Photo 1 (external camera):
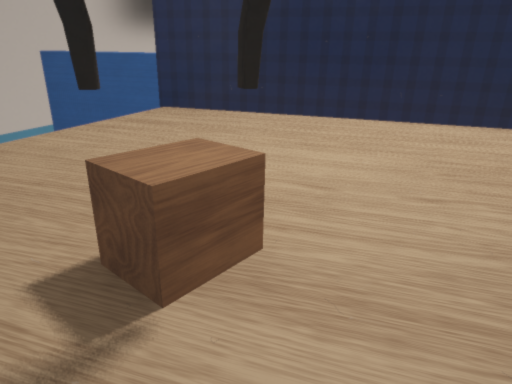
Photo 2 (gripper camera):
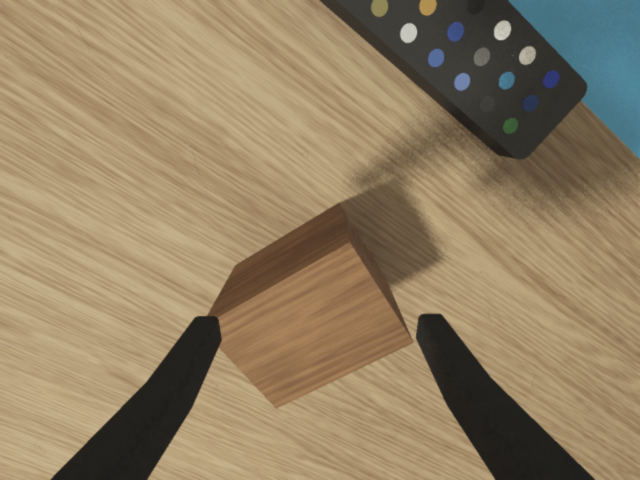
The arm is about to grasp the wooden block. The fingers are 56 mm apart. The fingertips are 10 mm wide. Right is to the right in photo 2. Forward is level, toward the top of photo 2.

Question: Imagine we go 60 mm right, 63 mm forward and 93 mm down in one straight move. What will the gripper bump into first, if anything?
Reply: The remote
